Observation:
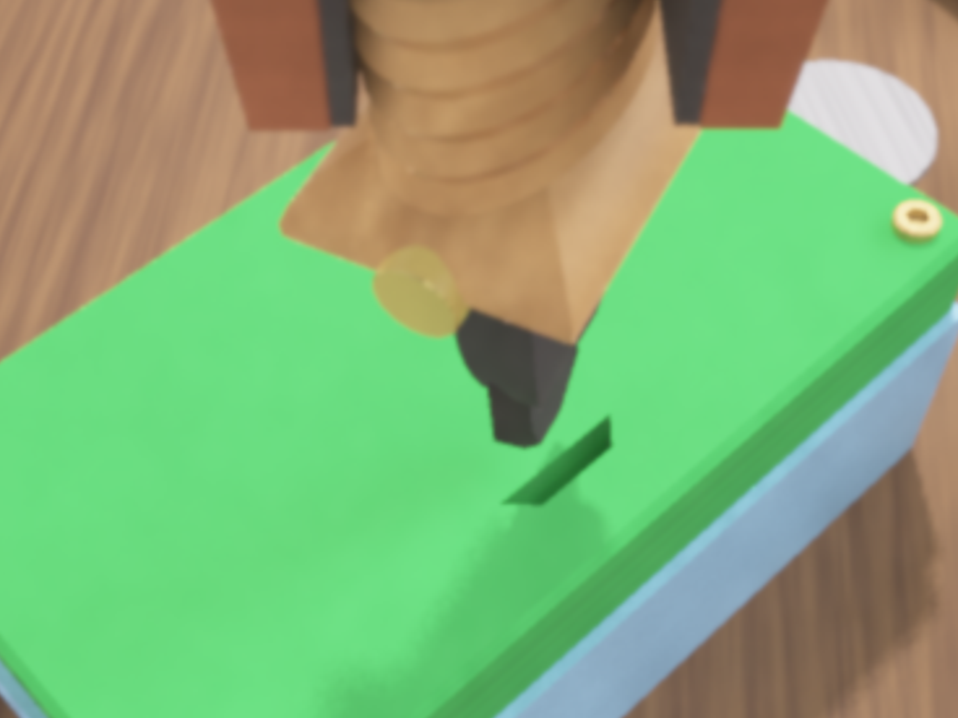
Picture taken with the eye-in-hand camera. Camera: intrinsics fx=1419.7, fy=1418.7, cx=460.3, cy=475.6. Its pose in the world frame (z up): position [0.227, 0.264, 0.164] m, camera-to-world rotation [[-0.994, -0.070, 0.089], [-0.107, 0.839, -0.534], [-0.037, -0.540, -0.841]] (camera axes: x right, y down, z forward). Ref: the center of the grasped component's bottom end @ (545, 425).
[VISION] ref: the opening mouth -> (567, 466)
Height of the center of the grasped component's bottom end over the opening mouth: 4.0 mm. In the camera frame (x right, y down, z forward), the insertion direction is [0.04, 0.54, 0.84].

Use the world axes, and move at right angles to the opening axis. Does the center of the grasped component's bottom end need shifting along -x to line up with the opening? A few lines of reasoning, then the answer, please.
Move right ≈ 2.3 mm, along [-1.00, -0.04, 0.00]
Move farther from the camera ≈ -2.1 mm, along [0.04, -1.00, 0.00]
x: 2.3 × -1.0 + -2.1 × 0.04 = -2.4 mm
Answer: yes
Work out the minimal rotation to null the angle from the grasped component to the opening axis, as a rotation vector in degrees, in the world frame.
[2, -3, 0]
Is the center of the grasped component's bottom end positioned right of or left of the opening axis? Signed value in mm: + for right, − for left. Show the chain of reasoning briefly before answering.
Lower end at (545, 425), opening at (567, 466)
Gap along the axis ≈ 4.0 mm
Pushed straight in, it lands at (545, 448)
Its miss has a component of 22.5 px left
Scale that way ≈ 9.93 px/mm
Offset = 22.5 / 9.93 = 2.3 mm
Answer: -2.3
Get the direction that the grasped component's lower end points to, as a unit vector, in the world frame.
[-0.05, -0.03, -1.00]
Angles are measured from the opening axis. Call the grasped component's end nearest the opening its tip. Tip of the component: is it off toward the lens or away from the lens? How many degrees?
Away from the lens, 2°
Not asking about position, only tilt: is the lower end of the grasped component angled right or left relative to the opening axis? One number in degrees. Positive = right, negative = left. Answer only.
3
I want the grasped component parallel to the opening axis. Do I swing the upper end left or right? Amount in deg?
right, 3 deg
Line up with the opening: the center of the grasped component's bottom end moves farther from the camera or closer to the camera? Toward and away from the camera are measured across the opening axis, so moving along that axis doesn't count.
closer
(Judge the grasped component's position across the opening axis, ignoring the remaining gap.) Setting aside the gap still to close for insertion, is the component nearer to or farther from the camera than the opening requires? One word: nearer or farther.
farther
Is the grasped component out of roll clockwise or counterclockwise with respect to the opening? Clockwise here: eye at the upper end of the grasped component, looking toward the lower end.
counterclockwise
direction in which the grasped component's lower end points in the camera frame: [0.09, 0.52, 0.85]
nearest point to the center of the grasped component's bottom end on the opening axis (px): (568, 444)
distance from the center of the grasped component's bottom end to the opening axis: 3.1 mm
